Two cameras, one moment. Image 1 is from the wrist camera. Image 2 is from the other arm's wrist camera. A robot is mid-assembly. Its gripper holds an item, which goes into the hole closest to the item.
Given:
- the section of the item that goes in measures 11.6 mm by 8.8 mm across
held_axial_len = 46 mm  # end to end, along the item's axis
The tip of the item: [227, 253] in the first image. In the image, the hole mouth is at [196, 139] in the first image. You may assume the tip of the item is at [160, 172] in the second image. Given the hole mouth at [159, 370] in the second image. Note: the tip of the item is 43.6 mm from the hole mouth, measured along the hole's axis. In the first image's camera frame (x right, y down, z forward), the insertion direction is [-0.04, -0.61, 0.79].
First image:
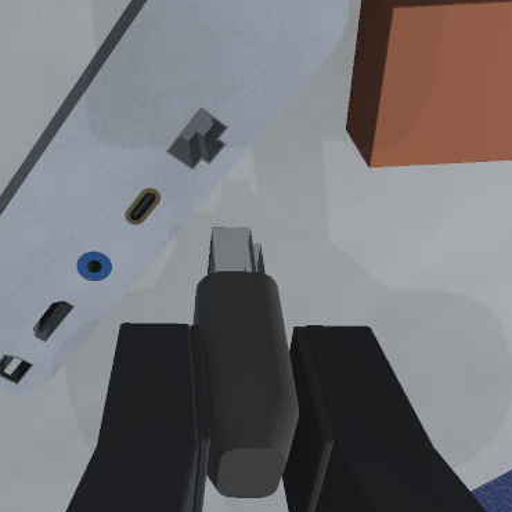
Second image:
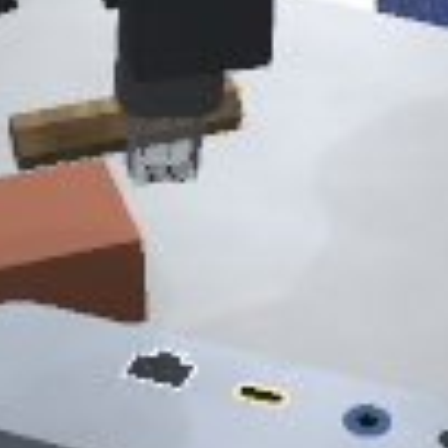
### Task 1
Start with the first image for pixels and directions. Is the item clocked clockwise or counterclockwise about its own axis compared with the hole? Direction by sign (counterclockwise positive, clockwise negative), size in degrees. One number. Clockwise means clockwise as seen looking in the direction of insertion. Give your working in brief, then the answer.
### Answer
Across its tip, its midline runs from [203, 252] to [252, 253]
Matched to the hole, that would run from [208, 241] to [246, 264]
So it's rolled about 35° counterclockwise
Answer: +35

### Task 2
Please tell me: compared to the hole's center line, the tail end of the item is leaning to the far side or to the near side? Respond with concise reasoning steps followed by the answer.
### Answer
If it were straight, the item would be seen about 33° from end-on
It's seen about 39° from end-on
Its tail end leans 39 - 33 = 6° to the far side, so its tip points to the near side
Answer: far side

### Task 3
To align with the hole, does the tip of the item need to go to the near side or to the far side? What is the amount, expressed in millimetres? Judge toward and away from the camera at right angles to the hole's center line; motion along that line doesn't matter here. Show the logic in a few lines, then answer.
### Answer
The first image: tip at [227, 253], hole at [196, 139]
The second image: tip at [160, 172], hole at [159, 370]
Let g be the gap along the axis, d the offset away from the first image's camera, and s the offset to the right in the first image
s ≈ 1.9 mm
In the first image it looks 20.3 mm out along the axis: 0.4 g + 0.92 d - 0.01 s = 20.3
In the second image it looks 35.0 mm out along the axis: 0.76 g + 0.26 d + 0.6 s = 35.0
Solving: g = 43.5 mm, d = 3.2 mm
Answer: 3.2 mm to the near side

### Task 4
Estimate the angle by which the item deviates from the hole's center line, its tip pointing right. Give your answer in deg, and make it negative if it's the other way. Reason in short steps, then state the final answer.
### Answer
Tip at [227, 253]
30 mm back along its center line: [240, 381]
If it were straight, that would be at [250, 364]
The difference has a component of 12.3 px left
At about 6.93 px/mm, that's 12.3 / 6.93 = 1.8 mm
Its tail end leans asin(1.8 / 30) = 3° that way, so its tip points right
Answer: +3
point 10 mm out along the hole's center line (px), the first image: [200, 158]
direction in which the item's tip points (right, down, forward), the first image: [0.00, -0.69, 0.72]
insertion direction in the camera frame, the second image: [0.06, 0.73, 0.68]
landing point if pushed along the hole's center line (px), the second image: [170, 360]
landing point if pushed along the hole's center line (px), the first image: [207, 150]

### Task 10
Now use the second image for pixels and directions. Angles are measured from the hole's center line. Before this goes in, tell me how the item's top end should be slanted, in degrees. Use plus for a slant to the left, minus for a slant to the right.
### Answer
+7°

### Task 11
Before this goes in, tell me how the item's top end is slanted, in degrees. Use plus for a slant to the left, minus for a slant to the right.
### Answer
-7°
